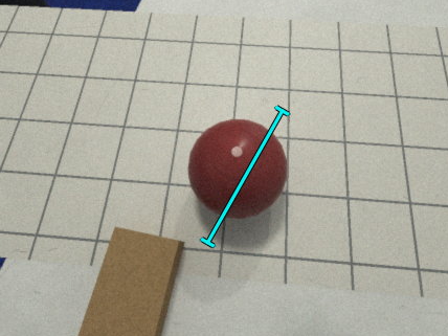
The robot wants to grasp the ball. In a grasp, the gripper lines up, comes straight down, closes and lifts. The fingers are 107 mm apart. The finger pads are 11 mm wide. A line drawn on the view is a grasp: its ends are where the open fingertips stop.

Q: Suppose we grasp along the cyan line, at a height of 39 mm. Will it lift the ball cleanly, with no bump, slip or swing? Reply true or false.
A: true
